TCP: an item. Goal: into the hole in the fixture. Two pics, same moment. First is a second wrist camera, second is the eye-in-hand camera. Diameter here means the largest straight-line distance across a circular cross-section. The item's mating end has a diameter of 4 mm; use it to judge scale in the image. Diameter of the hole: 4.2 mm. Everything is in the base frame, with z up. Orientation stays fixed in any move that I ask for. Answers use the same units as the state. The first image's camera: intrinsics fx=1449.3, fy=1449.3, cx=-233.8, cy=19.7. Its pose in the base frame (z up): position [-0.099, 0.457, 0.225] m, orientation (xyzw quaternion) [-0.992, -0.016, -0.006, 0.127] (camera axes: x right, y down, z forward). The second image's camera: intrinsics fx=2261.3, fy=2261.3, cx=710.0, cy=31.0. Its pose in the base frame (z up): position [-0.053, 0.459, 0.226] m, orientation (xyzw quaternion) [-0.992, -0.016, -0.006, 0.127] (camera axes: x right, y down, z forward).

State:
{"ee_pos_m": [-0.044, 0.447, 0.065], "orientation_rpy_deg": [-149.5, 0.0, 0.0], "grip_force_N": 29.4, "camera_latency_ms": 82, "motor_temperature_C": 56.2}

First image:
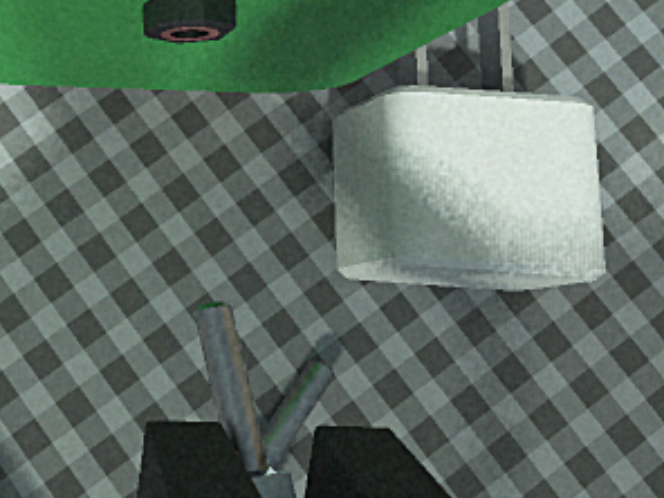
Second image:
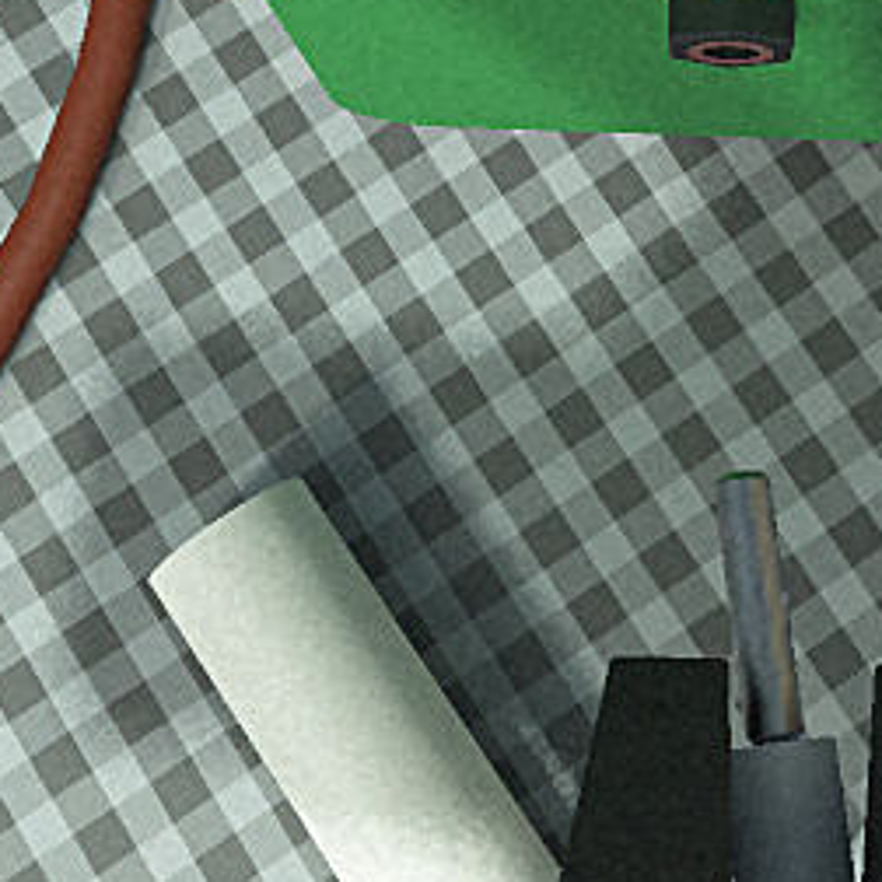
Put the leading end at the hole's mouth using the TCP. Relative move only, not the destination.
[-0.002, 0.030, 0.002]
